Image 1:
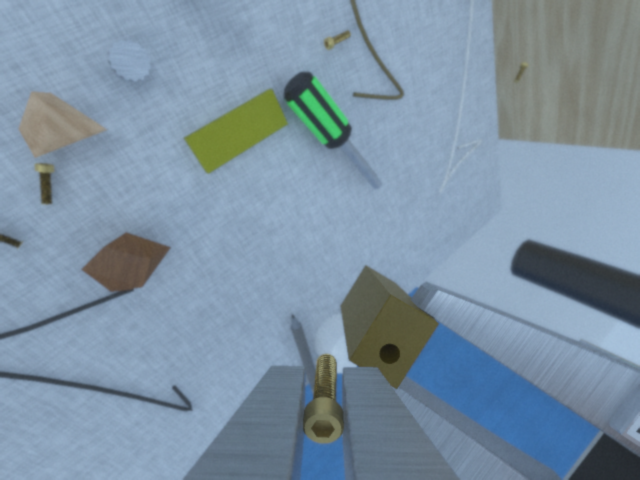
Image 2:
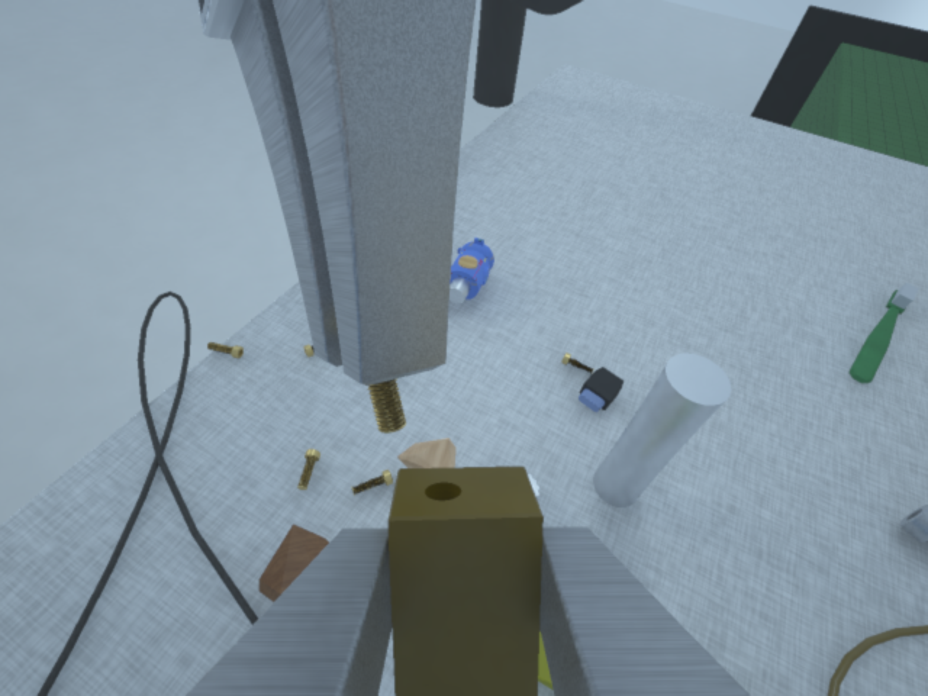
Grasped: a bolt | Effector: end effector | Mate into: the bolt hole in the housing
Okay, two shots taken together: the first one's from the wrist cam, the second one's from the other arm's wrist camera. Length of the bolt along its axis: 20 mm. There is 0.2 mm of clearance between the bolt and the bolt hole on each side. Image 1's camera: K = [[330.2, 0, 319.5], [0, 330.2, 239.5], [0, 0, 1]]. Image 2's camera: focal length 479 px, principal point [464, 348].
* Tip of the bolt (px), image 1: [326, 361]
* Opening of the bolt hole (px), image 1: [389, 353]
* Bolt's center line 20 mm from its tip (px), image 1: [322, 427]
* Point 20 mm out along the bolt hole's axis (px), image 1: [409, 395]
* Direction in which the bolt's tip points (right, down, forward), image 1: [0.06, -0.25, 0.97]
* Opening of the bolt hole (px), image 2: [443, 491]
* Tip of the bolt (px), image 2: [392, 426]
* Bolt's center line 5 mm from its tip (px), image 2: [386, 400]
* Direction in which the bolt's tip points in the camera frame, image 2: [0.18, 0.94, 0.27]
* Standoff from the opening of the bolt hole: 4.7 mm
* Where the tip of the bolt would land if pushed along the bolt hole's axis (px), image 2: [393, 452]
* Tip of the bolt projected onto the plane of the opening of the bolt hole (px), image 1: [326, 353]
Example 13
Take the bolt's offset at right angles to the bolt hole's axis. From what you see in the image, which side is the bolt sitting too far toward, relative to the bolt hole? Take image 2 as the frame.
The left
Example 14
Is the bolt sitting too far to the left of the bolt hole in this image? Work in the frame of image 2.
Yes
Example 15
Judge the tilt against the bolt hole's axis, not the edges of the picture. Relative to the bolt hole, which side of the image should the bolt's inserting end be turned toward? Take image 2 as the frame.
Left
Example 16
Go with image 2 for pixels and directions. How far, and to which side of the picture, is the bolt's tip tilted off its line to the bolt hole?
11° to the right
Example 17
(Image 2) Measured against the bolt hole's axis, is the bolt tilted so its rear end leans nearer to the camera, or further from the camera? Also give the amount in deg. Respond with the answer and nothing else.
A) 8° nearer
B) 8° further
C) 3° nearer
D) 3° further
C
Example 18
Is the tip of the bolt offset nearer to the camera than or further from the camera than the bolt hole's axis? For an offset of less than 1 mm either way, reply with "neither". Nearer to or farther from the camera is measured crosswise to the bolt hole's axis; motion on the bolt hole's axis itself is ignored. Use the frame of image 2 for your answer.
Further
